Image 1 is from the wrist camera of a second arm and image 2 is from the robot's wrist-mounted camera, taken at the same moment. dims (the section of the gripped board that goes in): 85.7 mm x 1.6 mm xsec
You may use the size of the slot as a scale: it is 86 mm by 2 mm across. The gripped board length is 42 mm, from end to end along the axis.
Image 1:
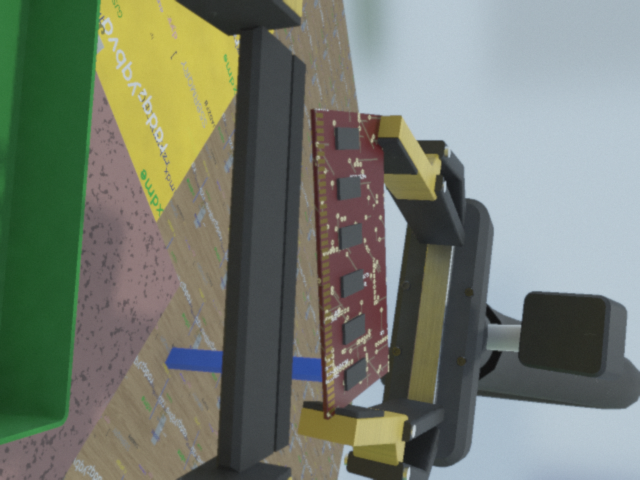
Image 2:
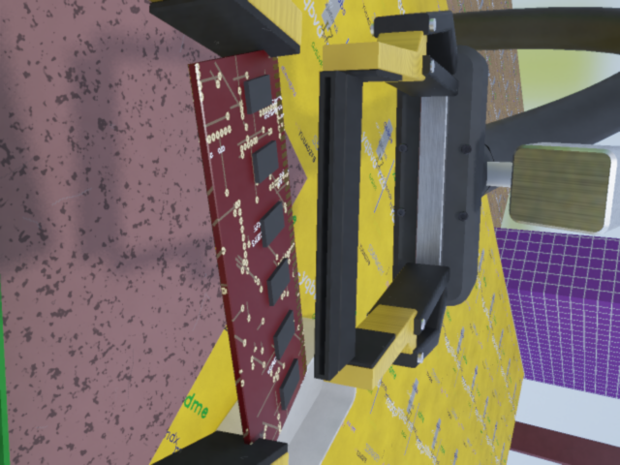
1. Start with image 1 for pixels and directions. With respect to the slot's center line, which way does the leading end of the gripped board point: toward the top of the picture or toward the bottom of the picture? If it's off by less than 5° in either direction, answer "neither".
Down
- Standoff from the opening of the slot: 21.1 mm
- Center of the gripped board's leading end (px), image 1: x=319, y=270
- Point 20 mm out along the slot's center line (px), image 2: x=294, y=242
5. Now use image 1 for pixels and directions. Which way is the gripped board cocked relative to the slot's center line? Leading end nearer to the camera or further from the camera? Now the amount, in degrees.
Further, 8°
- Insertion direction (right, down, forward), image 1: [-0.38, -0.08, -0.92]
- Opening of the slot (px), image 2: x=324, y=231
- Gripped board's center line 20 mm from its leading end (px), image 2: x=265, y=258
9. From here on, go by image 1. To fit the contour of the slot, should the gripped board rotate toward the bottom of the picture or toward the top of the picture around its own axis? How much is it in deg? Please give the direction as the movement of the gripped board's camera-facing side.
Up, 1°
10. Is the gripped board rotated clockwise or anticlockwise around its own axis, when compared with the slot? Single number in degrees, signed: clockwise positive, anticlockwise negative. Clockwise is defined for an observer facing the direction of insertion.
-1
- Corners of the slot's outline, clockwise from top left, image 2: x=324, y=83, x=330, y=83, x=324, y=369, x=318, y=368
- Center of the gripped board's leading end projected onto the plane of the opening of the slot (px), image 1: x=285, y=267
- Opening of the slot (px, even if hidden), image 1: x=288, y=250
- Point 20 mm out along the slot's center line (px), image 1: x=320, y=255
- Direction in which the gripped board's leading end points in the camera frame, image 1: [-0.51, 0.14, -0.85]
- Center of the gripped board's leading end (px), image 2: x=290, y=226
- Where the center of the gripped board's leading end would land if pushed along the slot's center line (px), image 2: x=322, y=217
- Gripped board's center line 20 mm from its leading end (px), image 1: x=353, y=257
